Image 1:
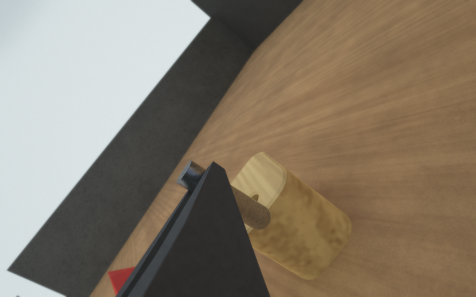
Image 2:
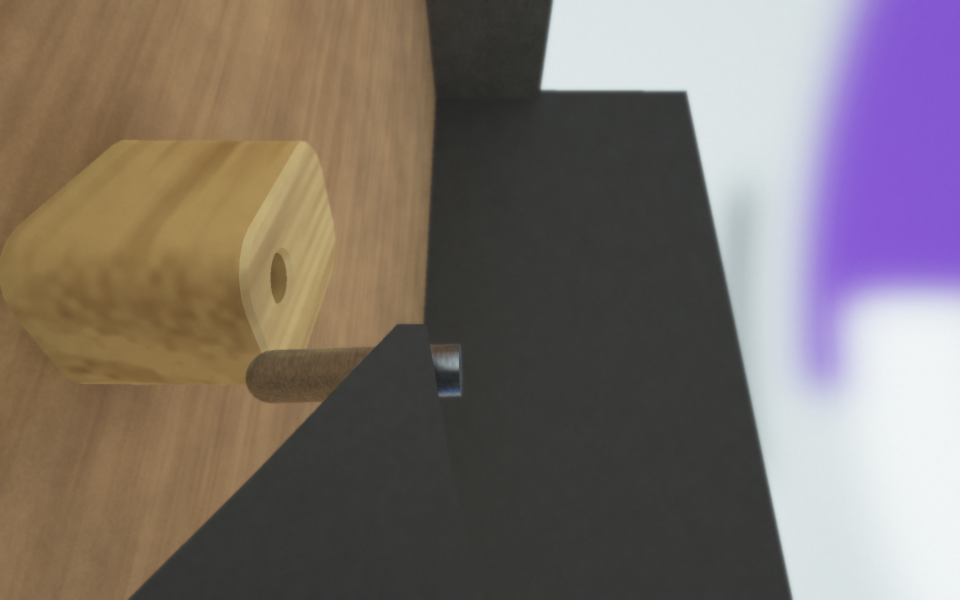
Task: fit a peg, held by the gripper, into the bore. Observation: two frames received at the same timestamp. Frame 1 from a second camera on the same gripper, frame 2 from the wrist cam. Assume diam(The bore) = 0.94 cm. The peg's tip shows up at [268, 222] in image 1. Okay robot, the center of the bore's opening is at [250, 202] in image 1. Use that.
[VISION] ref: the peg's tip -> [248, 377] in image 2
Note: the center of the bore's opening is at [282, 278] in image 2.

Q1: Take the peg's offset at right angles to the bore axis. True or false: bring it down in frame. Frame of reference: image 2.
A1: False
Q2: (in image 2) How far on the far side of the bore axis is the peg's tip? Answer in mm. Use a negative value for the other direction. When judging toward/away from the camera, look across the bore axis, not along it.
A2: -14
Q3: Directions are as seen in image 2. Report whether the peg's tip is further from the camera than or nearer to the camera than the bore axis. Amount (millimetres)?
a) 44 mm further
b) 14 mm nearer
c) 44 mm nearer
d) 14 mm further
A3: b
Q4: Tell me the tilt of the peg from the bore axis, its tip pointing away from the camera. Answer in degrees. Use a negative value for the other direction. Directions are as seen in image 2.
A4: +1
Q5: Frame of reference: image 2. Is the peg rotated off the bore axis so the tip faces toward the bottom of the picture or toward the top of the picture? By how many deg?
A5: 2 deg down
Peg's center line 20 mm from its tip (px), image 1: [220, 193]
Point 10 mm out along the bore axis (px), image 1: [231, 190]
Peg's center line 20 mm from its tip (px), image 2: [374, 373]
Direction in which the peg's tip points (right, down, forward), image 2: [-1.00, 0.03, 0.02]
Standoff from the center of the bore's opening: 0 mm
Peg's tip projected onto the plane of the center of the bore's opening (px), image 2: [247, 377]
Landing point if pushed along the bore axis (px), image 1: [268, 222]
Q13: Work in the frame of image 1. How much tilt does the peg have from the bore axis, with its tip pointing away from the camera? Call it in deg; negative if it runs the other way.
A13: -1
